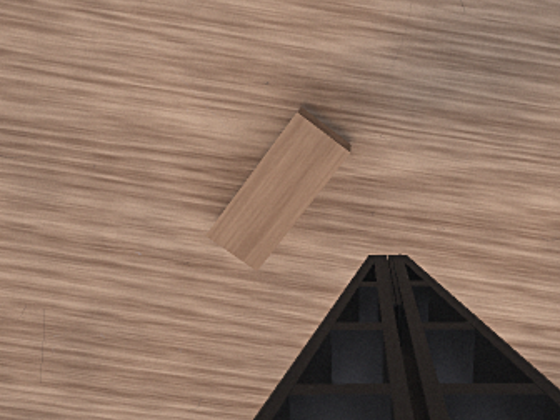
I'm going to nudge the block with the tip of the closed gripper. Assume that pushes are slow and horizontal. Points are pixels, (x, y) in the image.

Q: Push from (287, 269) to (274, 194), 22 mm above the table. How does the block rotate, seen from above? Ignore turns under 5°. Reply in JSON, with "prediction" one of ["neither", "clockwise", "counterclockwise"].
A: {"prediction": "clockwise"}
